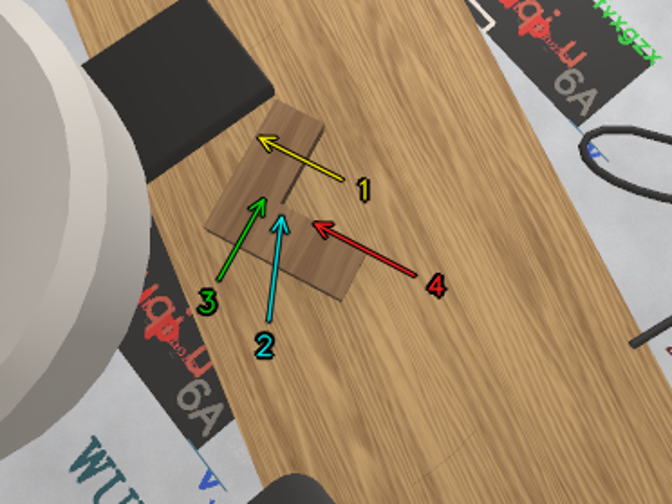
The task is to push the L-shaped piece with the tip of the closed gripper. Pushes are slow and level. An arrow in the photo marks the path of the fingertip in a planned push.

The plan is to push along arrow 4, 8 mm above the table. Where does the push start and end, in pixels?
From [414, 275] to [315, 224]

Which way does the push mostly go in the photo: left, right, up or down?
left

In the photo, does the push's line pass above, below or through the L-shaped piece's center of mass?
Through it

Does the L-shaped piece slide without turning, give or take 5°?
Yes
